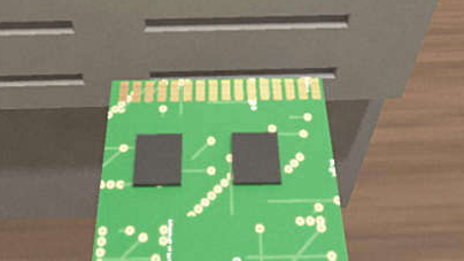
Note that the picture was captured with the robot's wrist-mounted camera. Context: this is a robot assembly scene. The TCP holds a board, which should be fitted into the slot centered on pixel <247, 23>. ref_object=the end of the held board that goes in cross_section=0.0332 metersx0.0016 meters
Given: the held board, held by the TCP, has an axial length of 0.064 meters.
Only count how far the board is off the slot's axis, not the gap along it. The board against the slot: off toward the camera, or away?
away

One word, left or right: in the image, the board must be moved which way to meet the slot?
right

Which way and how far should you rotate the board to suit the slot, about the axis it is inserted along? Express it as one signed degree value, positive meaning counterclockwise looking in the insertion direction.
-2°

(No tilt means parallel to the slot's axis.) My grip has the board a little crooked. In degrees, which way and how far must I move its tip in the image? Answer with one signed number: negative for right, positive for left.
2°
